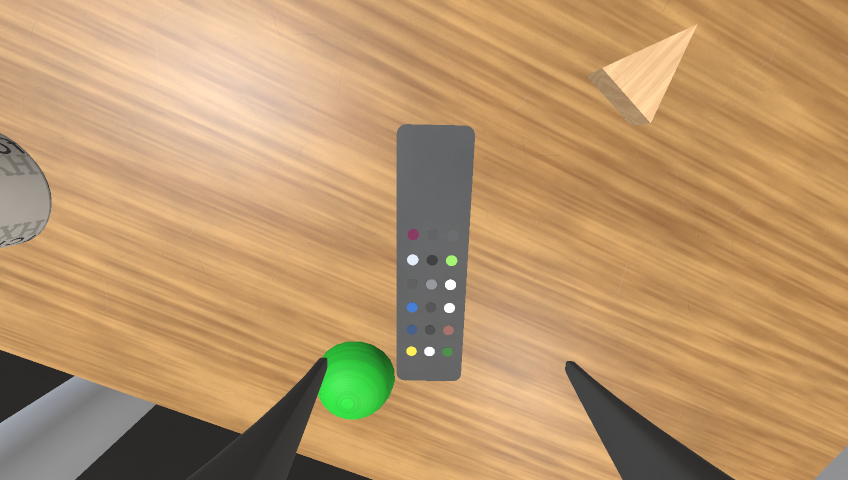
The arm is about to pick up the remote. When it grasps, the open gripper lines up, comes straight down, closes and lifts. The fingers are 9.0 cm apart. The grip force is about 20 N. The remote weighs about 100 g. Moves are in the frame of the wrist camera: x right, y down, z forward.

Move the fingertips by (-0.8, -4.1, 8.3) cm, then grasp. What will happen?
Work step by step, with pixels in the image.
Open fingertips: (354, 247) and (495, 249)
Their height above the table: 1.1 cm
Way in: clear.
The fingers overlap it by 0.7 cm from their tips.
Width at the pads: 4.3 cm
Once gripped, the pads press on it head-on.
Weight: about 100 g
Center of mass: (431, 261), 0.9 cm horizontally from the middle of where it's gripped
The pads can hold that.
Answer: It's held firmly, and lifts cleanly.

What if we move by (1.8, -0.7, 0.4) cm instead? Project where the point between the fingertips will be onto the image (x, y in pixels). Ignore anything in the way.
(491, 342)

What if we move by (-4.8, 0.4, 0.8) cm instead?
(326, 367)

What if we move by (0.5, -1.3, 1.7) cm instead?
(456, 319)

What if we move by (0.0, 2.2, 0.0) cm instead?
(446, 422)

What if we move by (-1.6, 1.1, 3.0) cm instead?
(407, 363)

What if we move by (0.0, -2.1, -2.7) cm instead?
(453, 326)

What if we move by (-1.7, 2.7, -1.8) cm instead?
(398, 469)
